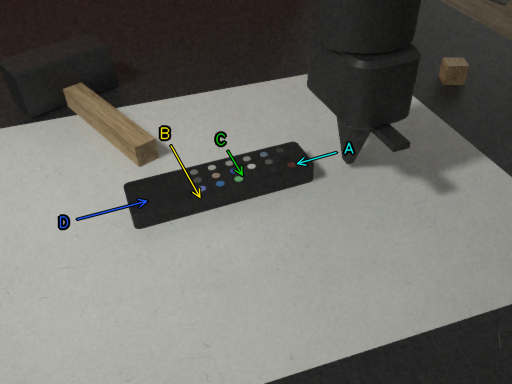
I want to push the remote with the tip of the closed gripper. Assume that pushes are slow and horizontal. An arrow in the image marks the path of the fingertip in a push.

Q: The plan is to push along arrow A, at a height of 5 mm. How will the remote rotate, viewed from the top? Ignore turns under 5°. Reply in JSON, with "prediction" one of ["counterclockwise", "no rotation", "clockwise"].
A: {"prediction": "no rotation"}
